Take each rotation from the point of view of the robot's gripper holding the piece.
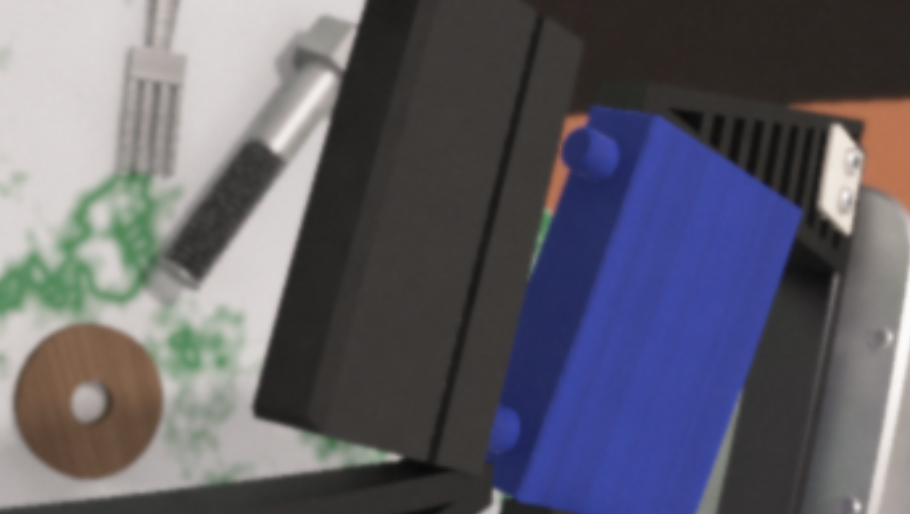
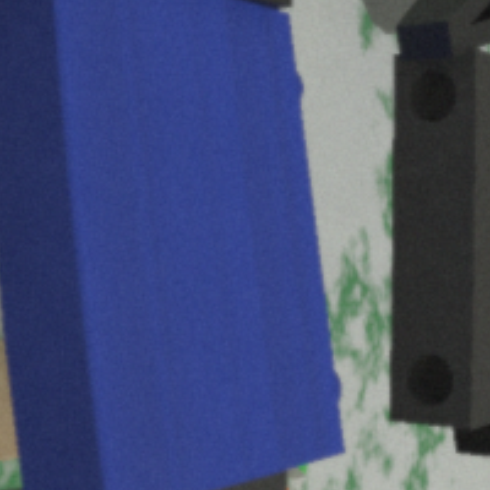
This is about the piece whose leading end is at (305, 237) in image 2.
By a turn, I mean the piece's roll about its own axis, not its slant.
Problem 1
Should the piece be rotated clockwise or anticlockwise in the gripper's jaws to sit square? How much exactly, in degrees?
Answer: 9 degrees clockwise
